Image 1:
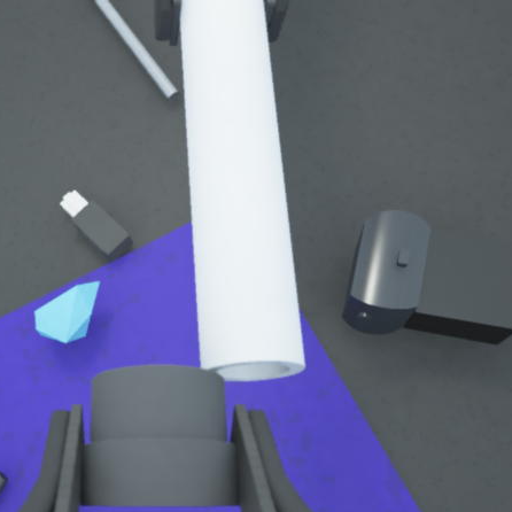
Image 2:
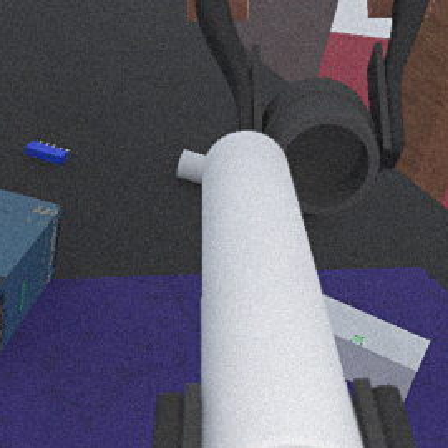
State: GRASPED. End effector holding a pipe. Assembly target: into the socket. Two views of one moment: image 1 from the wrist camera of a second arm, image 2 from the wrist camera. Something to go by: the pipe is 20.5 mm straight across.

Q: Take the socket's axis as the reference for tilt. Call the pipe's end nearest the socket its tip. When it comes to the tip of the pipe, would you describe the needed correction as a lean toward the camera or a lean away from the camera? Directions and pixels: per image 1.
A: Toward

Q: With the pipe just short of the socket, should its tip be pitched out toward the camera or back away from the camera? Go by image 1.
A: Out toward the camera

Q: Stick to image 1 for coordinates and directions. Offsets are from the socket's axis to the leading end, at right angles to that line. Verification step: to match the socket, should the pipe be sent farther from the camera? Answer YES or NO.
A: NO

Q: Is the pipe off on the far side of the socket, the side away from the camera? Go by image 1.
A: Yes

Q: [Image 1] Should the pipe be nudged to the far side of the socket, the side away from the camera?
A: No

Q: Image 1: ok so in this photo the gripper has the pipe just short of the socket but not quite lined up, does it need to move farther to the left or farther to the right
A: farther to the left

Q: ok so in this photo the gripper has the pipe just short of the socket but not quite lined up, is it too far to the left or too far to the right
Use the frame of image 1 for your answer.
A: too far to the right

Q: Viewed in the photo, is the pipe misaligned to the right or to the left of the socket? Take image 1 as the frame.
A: Right
